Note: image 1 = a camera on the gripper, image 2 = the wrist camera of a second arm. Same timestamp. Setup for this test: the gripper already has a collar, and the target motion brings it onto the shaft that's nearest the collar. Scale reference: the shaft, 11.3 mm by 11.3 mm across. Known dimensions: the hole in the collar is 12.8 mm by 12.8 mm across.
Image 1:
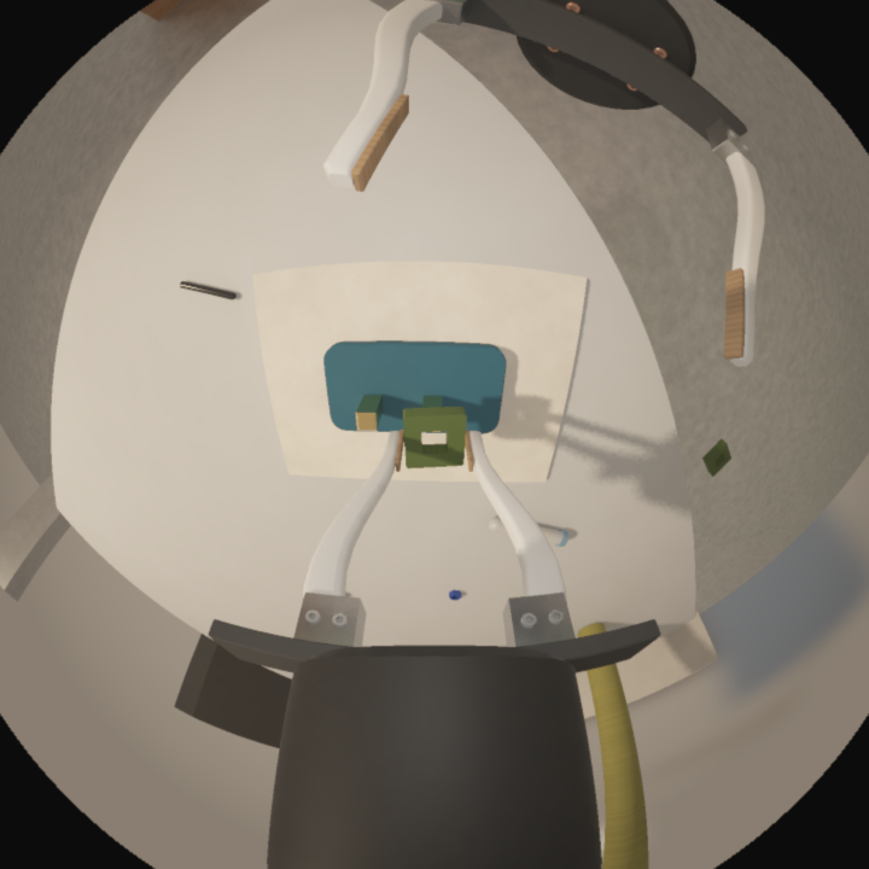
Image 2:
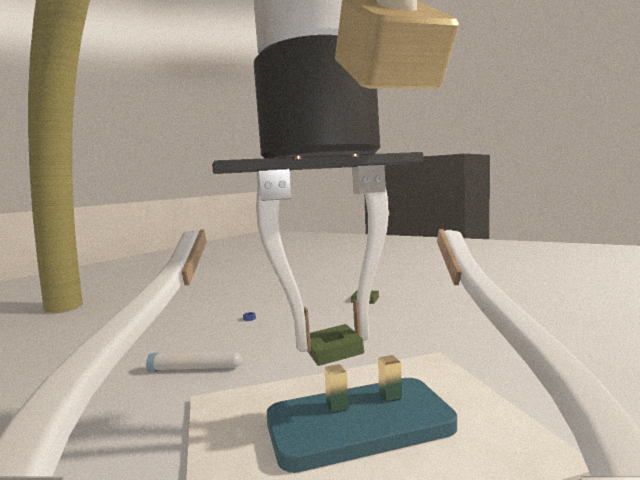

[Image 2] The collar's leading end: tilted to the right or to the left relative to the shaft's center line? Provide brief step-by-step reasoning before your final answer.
Leading end at (333, 350)
10 mm back along its center line: (331, 335)
If it were straight, that would be at (332, 335)
The difference has a component of 1.4 px to the left
At about 1.62 px/mm, that's 1.4 / 1.62 = 0.9 mm
Its tail end leans asin(0.9 / 10) = 5° that way, so its leading end points to the right
So: right
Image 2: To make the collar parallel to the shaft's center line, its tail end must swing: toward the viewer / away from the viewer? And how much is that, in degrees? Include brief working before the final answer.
Leading end at (333, 350)
10 mm back along its center line: (331, 335)
If it were straight, that would be at (332, 335)
The difference has a component of 0.1 px toward the viewer
At about 0.61 px/mm, that's 0.1 / 0.61 = 0.2 mm
Its tail end leans asin(0.2 / 10) = 1° that way, so its leading end points away from the viewer
So: 1 degree away
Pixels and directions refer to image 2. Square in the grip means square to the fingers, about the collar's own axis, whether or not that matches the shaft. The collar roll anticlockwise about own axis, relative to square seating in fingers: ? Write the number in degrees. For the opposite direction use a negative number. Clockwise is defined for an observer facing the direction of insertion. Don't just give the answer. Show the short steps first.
Across its leading end, its midline runs from (310, 356) to (356, 344)
Square in the fingers, that would run from (310, 356) to (356, 344)
So it's rolled about 0°
So: 0
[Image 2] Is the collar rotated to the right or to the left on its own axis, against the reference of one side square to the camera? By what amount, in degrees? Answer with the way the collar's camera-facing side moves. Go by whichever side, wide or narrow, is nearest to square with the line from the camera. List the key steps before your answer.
Across its leading end, its midline runs from (310, 356) to (356, 344)
Square to the camera, that would run from (309, 354) to (357, 347)
So it's rolled about 15° to the right
So: 15 degrees right
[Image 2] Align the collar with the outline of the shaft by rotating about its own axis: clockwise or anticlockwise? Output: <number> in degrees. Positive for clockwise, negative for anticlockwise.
2
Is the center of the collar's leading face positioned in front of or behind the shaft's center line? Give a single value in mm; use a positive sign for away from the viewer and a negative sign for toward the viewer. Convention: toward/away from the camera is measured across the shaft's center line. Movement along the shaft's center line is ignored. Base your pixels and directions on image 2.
-1.6
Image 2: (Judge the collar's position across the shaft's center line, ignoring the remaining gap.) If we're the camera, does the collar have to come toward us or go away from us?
away from us
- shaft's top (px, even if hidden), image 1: (432, 424)
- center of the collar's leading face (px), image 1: (433, 433)
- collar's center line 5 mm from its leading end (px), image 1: (434, 438)
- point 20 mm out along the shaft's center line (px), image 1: (431, 443)
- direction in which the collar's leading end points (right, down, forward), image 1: [-0.09, -0.52, 0.85]
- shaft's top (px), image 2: (335, 367)
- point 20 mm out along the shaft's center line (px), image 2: (333, 337)
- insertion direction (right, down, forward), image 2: [0.05, 0.99, 0.14]
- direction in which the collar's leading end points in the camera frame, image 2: [0.14, 0.98, 0.16]
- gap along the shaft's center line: 12.1 mm
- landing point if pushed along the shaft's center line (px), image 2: (334, 369)
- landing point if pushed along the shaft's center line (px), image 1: (433, 422)
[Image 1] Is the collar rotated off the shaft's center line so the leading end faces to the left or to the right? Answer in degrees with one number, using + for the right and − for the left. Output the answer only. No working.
-5
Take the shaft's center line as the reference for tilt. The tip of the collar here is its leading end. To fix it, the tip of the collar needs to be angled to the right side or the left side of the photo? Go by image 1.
It needs to be angled to the right side.
